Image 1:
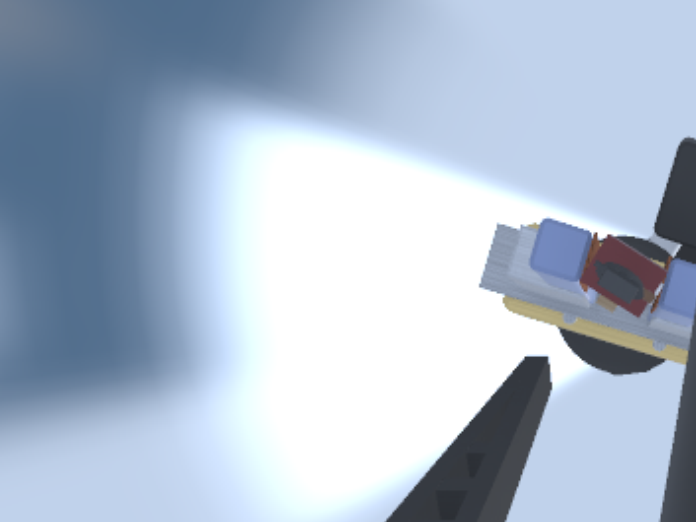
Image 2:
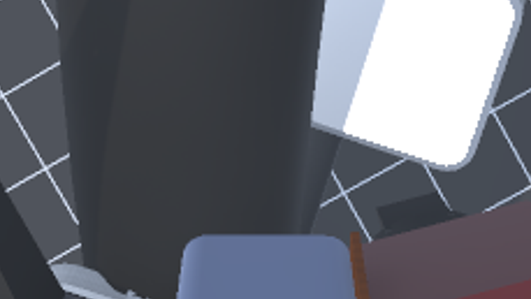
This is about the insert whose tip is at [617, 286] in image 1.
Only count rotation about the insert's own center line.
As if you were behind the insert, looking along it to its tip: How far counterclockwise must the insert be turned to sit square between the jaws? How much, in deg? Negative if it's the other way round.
-15.3

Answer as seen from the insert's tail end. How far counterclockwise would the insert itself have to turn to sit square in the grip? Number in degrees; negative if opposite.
-15.3
